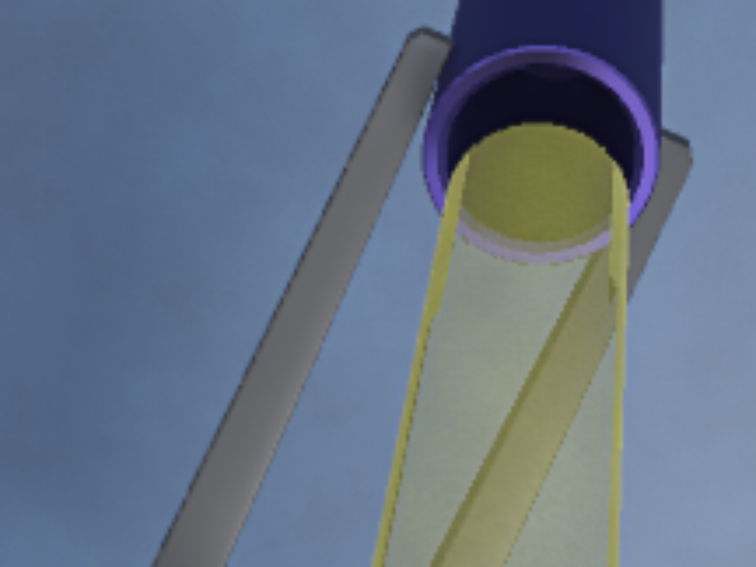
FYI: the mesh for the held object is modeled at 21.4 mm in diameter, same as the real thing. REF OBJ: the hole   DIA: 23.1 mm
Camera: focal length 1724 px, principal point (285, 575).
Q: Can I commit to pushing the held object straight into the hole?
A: Yes. It's lined up and straight, so slide it straight in.

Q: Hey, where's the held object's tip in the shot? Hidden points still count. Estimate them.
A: (536, 204)

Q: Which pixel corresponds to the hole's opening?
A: (539, 161)

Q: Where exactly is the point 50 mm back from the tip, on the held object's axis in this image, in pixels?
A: (508, 450)

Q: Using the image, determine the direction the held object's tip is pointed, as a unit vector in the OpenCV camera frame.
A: [0.16, -0.63, 0.76]

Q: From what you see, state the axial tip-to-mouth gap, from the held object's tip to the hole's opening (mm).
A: 10.2 mm

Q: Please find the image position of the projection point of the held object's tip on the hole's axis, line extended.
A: (533, 200)

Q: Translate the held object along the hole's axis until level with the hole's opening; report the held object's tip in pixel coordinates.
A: (542, 166)

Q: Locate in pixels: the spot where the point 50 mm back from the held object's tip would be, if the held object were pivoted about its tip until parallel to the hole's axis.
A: (503, 448)

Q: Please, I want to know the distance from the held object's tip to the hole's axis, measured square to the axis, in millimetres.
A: 0.7 mm
